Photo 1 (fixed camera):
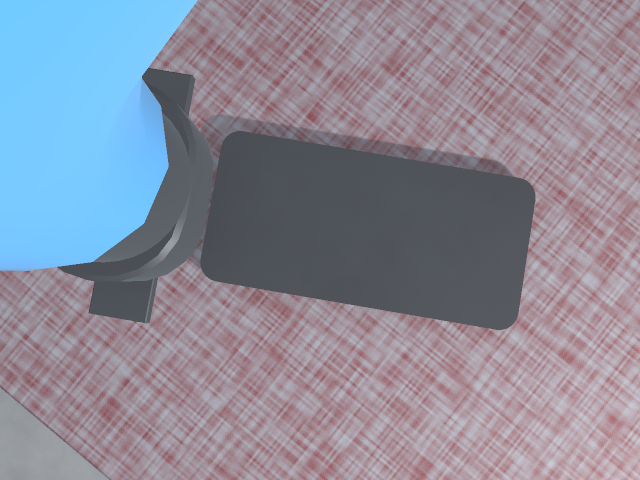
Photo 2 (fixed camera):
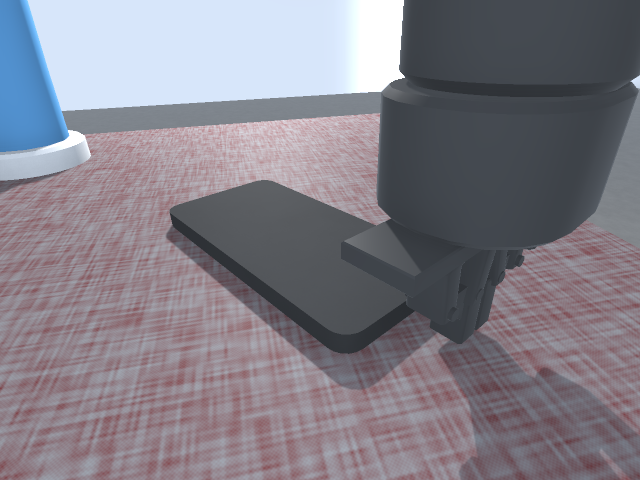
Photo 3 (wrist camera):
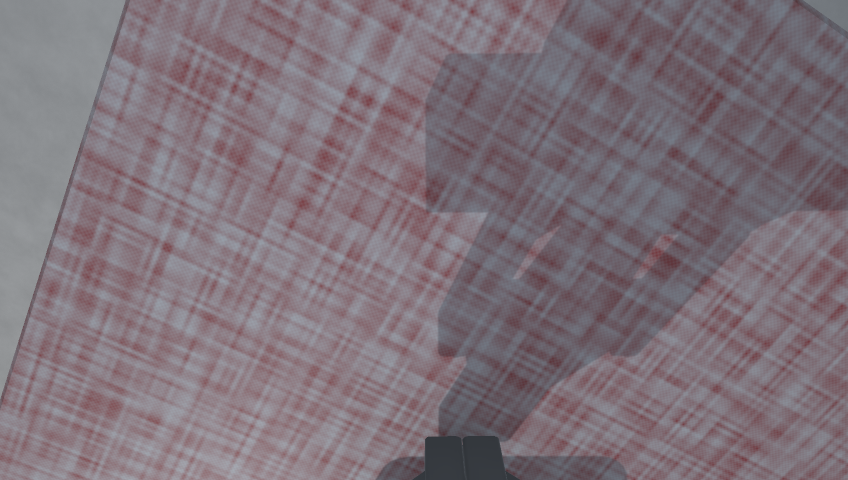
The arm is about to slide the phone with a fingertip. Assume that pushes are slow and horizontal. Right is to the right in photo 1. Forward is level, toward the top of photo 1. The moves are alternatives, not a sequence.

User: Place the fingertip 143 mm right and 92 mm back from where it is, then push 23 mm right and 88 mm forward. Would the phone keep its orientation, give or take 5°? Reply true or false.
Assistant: false

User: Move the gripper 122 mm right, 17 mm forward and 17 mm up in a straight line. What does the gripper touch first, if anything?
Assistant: The phone

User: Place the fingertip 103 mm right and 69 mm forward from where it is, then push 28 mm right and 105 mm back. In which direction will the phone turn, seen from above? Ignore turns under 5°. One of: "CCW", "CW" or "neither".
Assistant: CW

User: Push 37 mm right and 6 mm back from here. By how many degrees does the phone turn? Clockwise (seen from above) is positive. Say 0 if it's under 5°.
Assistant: 0

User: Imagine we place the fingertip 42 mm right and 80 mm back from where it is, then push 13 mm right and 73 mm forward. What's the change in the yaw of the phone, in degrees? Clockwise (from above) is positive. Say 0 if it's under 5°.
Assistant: 27

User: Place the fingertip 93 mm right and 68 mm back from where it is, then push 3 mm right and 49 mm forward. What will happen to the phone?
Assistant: It slides along with almost no turn.
